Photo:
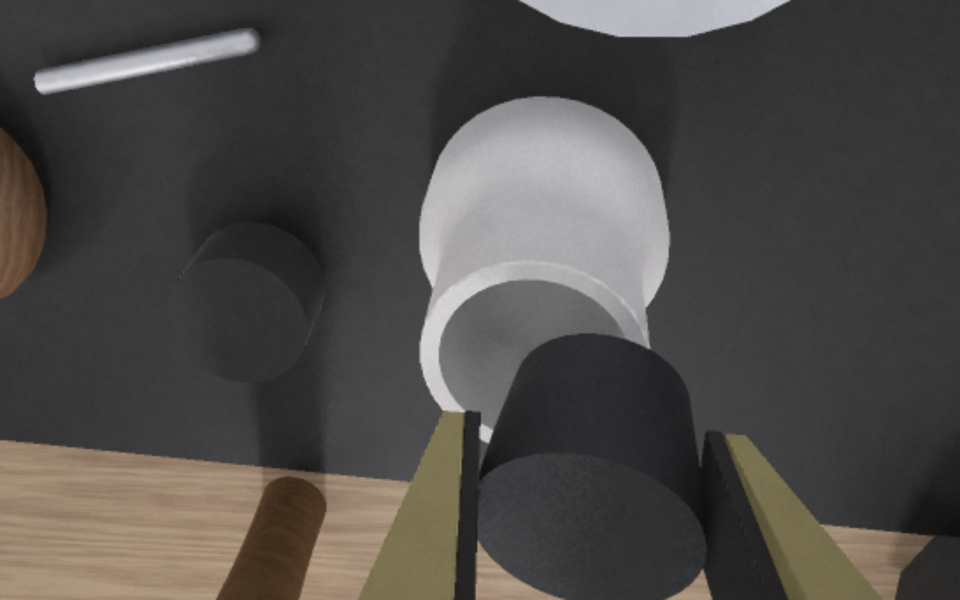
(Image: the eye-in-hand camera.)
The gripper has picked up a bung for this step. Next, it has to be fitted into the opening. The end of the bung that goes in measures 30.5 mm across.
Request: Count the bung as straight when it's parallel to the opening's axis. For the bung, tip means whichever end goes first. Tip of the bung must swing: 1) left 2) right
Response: 1
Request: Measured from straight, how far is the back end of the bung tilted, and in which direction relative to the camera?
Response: 10°, away from the camera
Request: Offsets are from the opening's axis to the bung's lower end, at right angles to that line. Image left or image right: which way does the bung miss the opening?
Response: Image right
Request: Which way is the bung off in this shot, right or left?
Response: It's off to the right.
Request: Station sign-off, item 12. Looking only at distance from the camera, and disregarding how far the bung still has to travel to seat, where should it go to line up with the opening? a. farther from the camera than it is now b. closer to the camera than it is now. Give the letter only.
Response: b
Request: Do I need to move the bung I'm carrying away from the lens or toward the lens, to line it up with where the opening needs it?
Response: I need to move it toward the lens.
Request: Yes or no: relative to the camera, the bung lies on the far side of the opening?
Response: Yes
